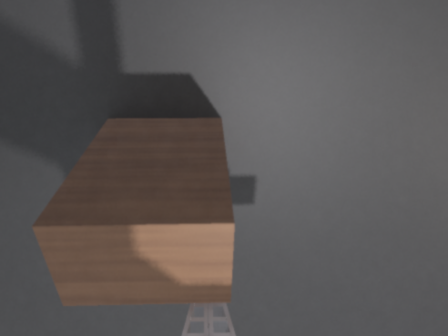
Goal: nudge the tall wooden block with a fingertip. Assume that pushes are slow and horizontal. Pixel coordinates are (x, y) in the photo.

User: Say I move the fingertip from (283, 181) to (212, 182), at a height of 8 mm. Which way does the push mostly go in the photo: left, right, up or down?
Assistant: left

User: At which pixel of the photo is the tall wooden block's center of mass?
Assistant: (158, 193)

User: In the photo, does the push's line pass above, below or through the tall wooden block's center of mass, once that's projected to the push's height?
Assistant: Below it

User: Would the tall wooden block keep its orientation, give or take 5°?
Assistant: No.
